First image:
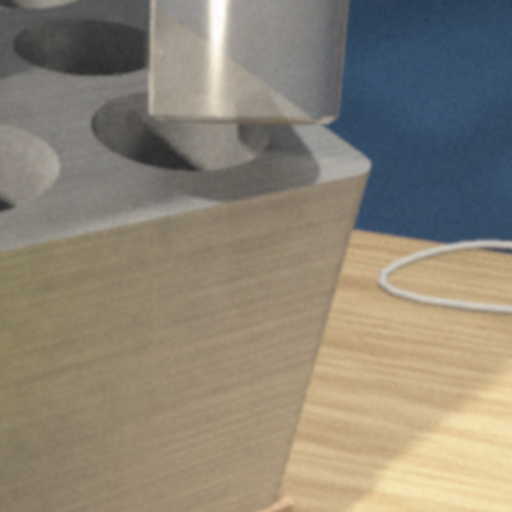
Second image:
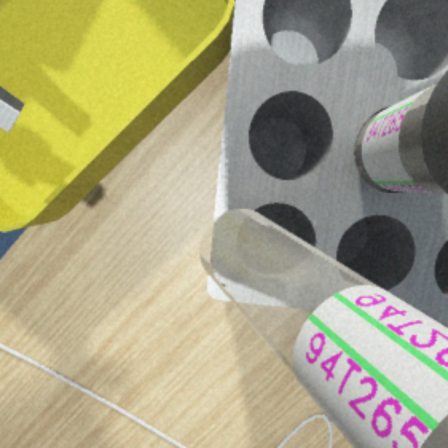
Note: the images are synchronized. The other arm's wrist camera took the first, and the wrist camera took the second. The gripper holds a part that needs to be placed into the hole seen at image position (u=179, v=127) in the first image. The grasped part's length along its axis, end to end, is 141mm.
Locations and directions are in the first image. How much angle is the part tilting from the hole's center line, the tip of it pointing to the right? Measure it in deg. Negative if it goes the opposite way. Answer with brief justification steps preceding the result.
Tip at (242, 121)
10 mm back along its center line: (245, 52)
If it were straight, that would be at (252, 57)
The difference has a component of 6.5 px to the left
At about 6.8 px/mm, that's 6.5 / 6.8 = 1.0 mm
Its tail end leans asin(1.0 / 10) = 6° that way, so its tip points to the right
So: +6

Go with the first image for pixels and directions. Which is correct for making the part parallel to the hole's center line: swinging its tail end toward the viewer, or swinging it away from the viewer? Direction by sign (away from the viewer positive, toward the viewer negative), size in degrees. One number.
-24

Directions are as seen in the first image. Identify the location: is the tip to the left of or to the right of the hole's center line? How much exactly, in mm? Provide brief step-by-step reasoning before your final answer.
Tip at (242, 121), hole at (179, 127)
Gap along the axis ≈ 7.4 mm
Pushed straight in, it lands at (235, 165)
Its miss has a component of 60.1 px to the right
Scale that way ≈ 6.07 px/mm
Offset = 60.1 / 6.07 = 9.9 mm
So: right, 9.9 mm

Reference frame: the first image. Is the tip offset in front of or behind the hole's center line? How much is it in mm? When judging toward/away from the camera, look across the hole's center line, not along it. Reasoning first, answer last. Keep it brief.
Tip at (242, 121), hole at (179, 127)
Gap along the axis ≈ 7.4 mm
Pushed straight in, it lands at (235, 165)
Its miss has a component of 31.3 px toward the viewer
Scale that way ≈ 2.79 px/mm
Offset = 31.3 / 2.79 = 11.2 mm
So: in front, 11.2 mm

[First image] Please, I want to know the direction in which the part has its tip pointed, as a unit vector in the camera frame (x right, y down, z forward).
[-0.01, 0.96, 0.29]

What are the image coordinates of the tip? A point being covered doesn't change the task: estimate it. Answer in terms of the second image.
(236, 247)

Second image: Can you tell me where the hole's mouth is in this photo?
(276, 243)

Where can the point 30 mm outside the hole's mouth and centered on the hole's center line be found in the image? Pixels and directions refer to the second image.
(284, 256)

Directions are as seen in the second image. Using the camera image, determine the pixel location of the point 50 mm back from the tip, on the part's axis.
(305, 306)

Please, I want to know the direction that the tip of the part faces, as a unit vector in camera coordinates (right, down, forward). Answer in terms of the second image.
[-0.37, -0.40, 0.84]

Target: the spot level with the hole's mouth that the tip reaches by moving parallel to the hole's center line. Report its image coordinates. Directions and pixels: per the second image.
(236, 244)

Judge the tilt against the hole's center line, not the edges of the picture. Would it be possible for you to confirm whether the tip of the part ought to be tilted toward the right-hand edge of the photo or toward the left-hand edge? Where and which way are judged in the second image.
It ought to be tilted toward the right-hand edge.

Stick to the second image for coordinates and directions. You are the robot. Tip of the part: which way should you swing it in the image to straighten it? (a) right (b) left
a

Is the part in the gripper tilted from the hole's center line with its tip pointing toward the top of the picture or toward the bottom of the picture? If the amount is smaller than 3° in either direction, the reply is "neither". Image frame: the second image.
up

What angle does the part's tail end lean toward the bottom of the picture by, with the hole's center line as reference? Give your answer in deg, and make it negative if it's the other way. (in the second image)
+11
